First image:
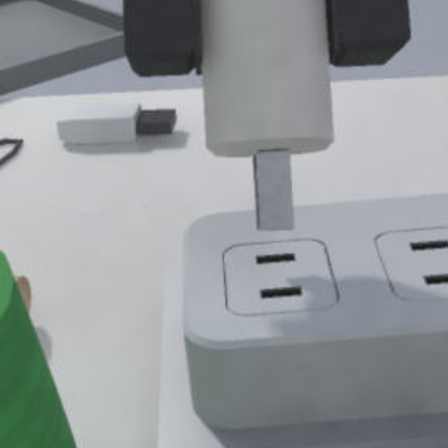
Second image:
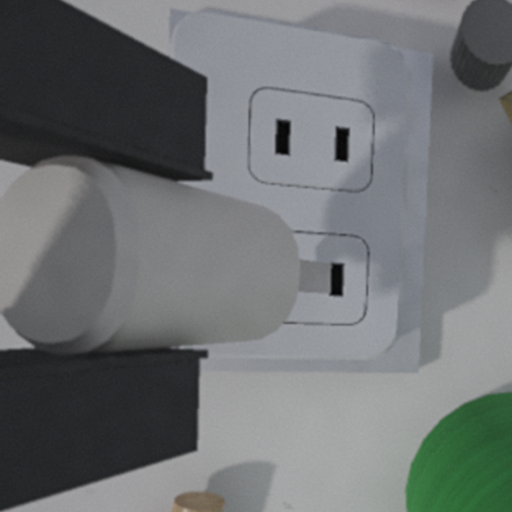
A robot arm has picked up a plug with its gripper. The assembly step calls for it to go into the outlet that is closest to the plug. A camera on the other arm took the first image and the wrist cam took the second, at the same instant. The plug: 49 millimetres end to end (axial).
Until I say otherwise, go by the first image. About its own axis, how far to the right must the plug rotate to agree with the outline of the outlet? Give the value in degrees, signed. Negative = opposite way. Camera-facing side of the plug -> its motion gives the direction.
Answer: -1
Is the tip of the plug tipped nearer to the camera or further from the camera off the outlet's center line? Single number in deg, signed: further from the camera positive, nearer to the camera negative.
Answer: -29
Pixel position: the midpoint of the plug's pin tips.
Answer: (274, 230)
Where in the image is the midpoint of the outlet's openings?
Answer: (278, 274)
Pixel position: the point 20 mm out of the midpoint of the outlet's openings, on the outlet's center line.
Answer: (271, 185)
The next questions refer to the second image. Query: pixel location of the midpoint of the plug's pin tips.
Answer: (302, 278)
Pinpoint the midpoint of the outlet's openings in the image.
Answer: (308, 278)
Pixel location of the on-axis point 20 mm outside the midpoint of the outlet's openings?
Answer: (295, 278)
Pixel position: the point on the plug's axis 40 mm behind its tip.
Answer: (118, 260)
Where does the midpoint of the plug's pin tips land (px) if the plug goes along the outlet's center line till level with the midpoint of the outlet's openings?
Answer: (308, 278)
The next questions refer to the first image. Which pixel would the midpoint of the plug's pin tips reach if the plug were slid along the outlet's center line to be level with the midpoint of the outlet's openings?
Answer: (278, 274)
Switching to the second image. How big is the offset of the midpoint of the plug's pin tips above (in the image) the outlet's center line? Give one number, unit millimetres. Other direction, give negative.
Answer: 0.0
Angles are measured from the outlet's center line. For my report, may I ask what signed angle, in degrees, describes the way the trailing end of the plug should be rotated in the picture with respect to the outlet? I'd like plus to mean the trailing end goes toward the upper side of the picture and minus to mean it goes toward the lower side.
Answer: -4°
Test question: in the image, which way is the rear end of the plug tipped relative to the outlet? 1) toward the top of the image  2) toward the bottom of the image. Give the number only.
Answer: 1
